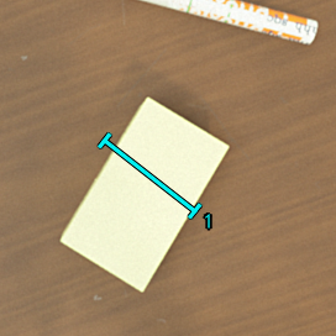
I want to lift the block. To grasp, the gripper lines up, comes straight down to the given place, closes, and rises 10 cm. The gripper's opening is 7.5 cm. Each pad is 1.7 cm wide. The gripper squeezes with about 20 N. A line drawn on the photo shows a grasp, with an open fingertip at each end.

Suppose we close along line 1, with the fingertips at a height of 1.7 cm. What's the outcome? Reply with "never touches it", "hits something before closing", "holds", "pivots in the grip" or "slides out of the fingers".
holds
